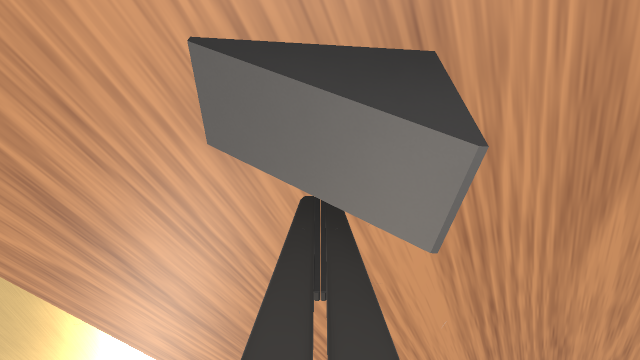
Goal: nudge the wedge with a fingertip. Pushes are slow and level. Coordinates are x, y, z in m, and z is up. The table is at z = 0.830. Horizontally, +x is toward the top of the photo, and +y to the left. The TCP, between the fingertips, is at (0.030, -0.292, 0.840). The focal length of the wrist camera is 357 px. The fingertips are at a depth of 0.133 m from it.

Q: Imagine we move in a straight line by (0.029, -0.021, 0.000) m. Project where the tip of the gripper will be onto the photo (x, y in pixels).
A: (386, 136)

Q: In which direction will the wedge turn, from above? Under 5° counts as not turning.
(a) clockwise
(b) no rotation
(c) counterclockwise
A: c

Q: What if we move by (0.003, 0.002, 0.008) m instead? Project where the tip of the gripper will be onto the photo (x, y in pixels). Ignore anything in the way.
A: (314, 210)
